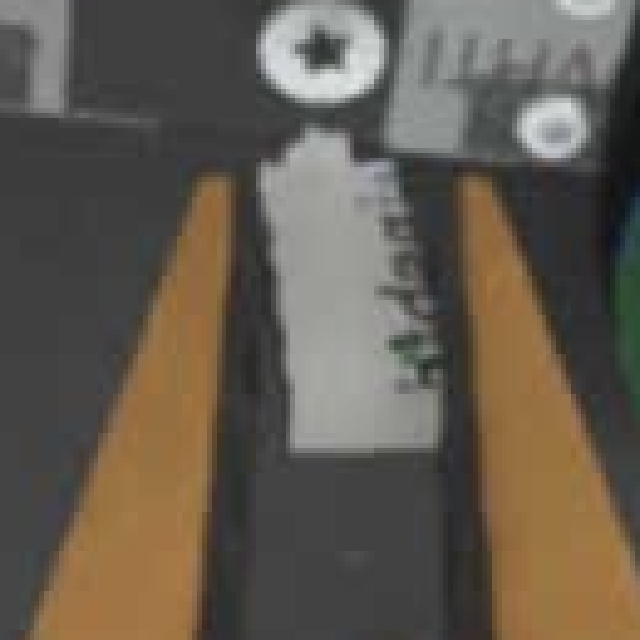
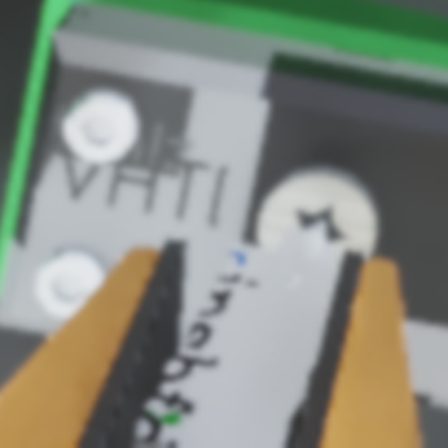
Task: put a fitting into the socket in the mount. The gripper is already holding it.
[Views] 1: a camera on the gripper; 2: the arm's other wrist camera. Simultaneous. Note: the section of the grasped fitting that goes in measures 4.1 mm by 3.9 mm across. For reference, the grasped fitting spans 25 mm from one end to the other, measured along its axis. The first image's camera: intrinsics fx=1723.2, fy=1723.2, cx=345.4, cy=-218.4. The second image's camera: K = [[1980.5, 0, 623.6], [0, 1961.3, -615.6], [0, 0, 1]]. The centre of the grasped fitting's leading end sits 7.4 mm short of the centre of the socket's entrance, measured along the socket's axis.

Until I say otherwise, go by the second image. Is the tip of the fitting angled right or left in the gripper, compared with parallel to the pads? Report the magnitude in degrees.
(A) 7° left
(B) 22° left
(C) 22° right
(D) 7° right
D
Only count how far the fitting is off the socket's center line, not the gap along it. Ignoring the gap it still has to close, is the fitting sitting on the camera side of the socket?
Yes
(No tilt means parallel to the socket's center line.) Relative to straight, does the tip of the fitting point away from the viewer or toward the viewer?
toward
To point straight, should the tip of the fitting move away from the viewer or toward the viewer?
away
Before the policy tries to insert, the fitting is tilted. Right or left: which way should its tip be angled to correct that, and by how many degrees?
Left, 6 degrees
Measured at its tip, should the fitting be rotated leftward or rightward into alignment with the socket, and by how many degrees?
Leftward, 6°
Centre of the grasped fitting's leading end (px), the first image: (317, 149)
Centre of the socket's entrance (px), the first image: (322, 51)
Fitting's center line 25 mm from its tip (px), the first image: (365, 415)
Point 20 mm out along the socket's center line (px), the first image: (318, 249)
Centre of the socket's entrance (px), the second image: (316, 231)
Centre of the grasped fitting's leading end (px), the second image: (309, 245)
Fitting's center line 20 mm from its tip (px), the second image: (224, 426)
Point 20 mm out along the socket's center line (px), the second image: (275, 379)
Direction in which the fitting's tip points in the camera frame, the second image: [0.10, -0.12, 0.99]
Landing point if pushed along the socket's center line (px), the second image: (323, 197)
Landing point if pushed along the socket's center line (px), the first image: (318, 82)
